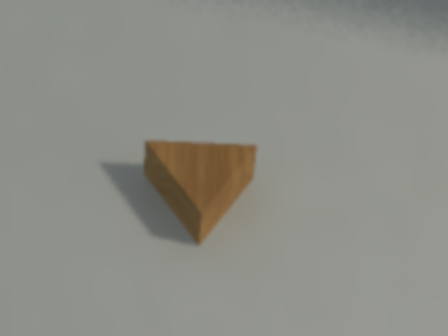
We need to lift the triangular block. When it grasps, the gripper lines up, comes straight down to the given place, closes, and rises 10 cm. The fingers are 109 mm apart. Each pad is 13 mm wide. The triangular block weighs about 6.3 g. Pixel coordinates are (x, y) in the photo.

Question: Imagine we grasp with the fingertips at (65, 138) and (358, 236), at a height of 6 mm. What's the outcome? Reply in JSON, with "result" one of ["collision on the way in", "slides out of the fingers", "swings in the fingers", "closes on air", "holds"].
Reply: {"result": "holds"}
